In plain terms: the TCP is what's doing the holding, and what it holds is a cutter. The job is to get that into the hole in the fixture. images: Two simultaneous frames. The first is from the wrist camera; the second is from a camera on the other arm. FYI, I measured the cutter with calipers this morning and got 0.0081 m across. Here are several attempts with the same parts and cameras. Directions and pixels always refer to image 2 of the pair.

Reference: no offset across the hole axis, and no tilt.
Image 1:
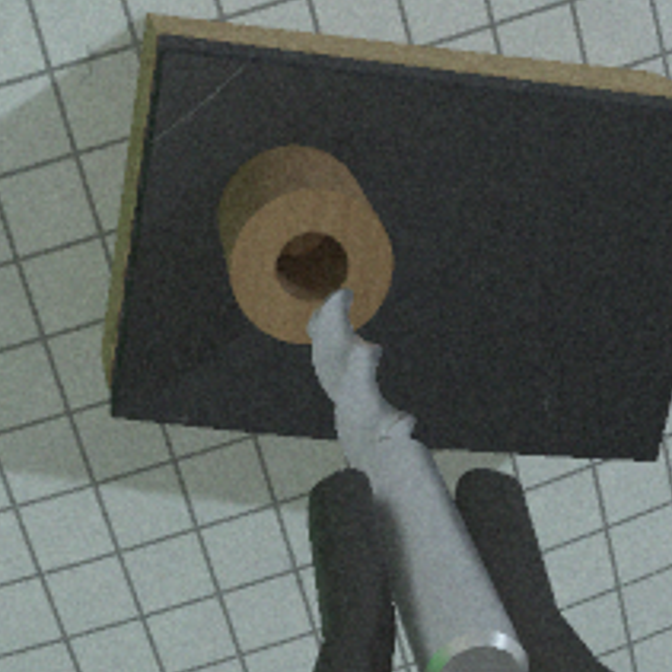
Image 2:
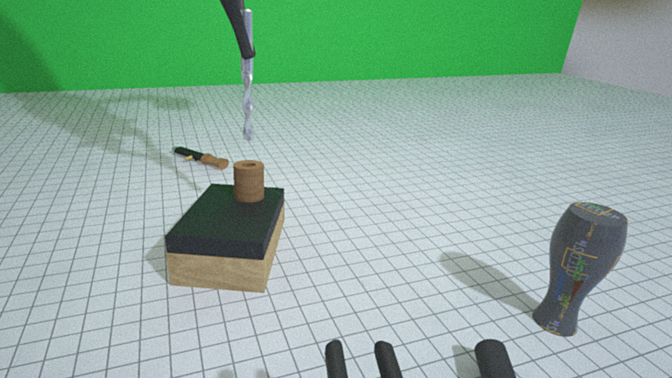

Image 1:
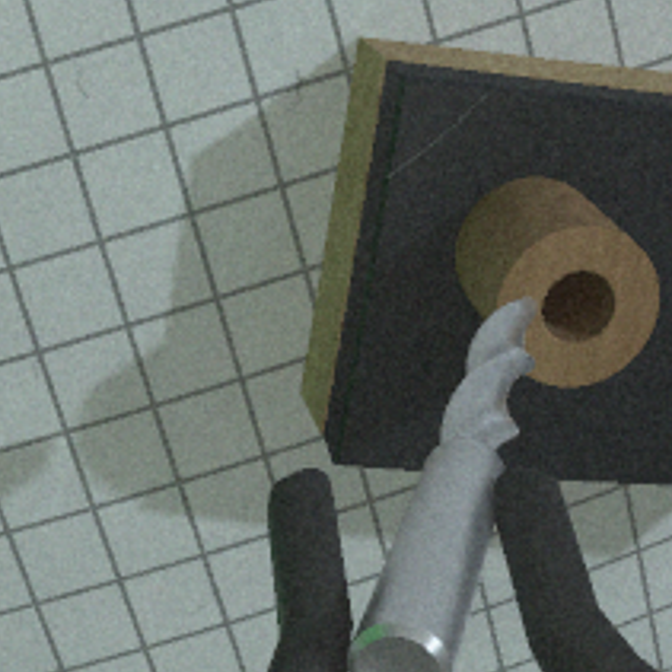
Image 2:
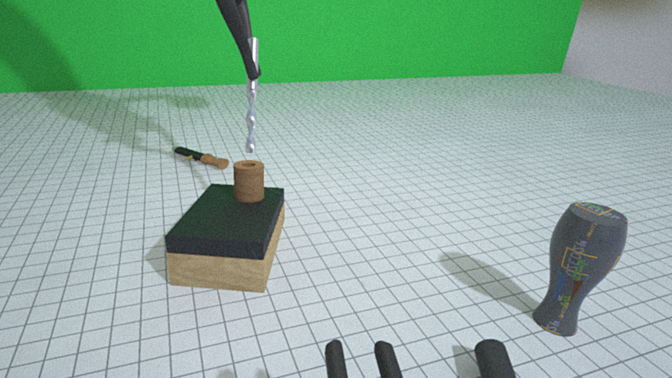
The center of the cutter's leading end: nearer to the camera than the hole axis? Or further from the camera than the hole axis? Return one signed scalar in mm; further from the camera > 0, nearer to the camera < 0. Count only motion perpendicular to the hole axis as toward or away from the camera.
10.2

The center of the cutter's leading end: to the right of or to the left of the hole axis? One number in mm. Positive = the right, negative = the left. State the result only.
1.4

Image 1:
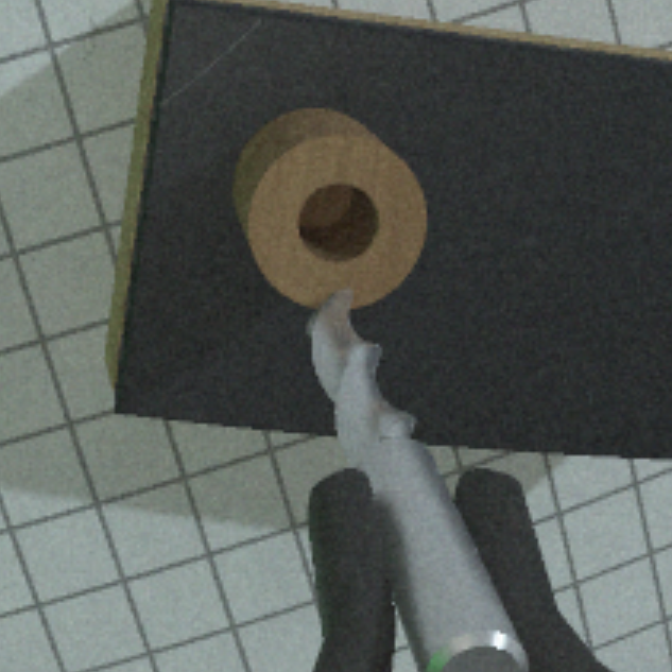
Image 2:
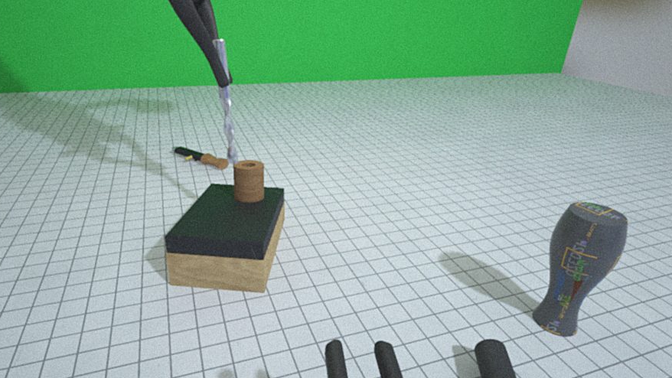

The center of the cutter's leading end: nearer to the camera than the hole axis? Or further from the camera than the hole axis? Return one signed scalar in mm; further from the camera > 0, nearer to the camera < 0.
2.1

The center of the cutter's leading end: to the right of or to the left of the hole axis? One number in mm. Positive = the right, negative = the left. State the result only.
-11.2

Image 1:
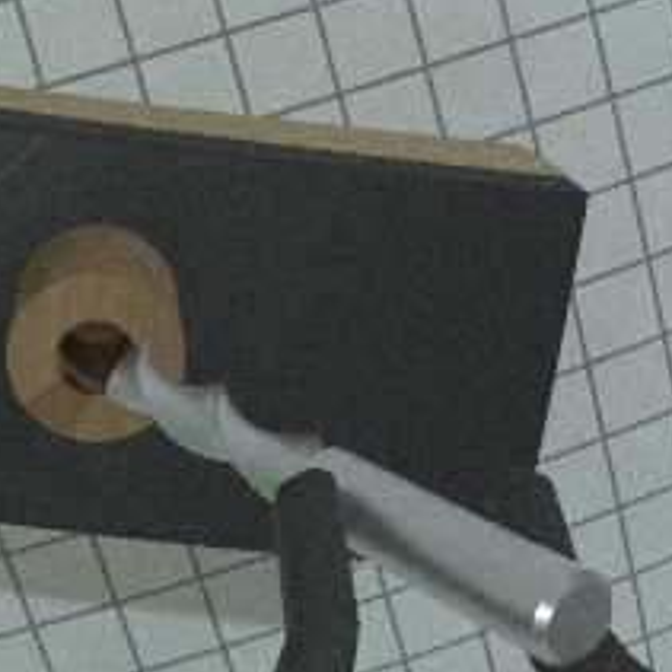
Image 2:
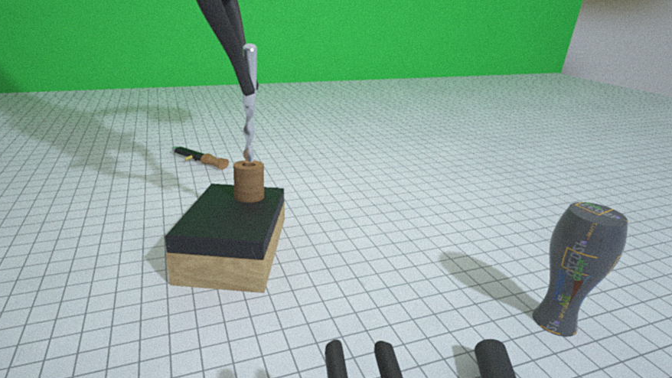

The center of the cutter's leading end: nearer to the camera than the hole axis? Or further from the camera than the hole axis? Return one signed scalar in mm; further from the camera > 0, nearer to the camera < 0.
-4.0

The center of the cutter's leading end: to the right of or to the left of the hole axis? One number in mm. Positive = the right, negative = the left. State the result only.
-0.2

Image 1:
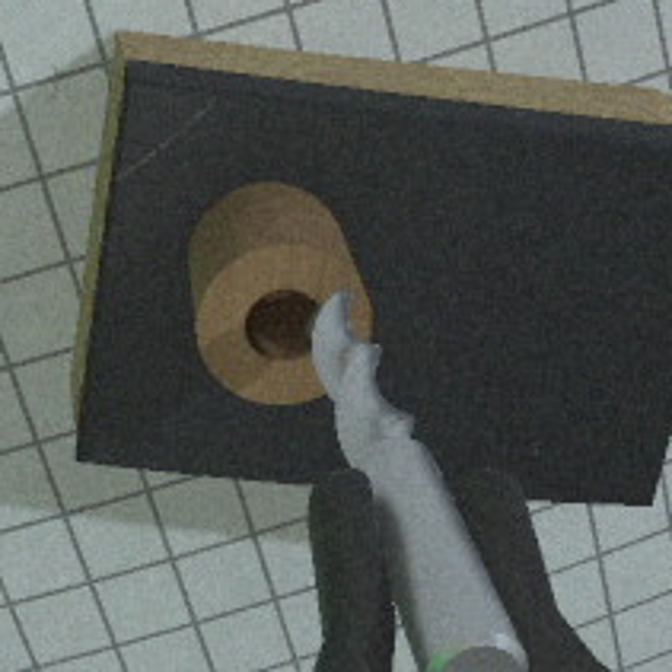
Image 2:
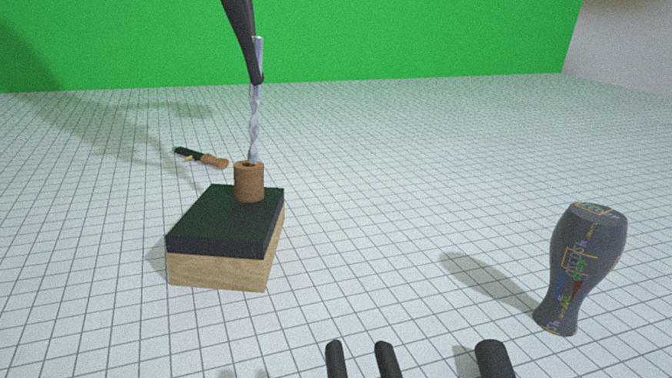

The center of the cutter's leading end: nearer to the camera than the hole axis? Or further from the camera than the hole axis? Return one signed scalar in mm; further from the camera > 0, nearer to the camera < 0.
-5.6

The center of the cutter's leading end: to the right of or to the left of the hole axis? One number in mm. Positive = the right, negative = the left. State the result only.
2.6

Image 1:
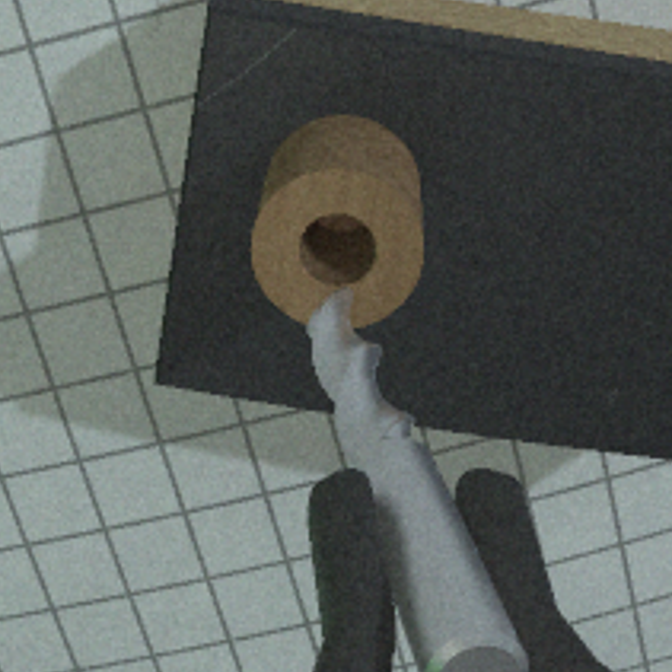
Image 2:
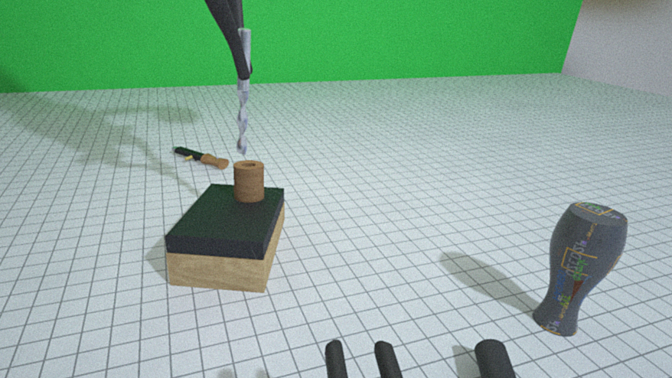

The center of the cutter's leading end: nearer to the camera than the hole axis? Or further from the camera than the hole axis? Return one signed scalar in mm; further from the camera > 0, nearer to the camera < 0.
0.9

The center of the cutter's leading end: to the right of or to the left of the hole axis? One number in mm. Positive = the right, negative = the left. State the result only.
-5.0
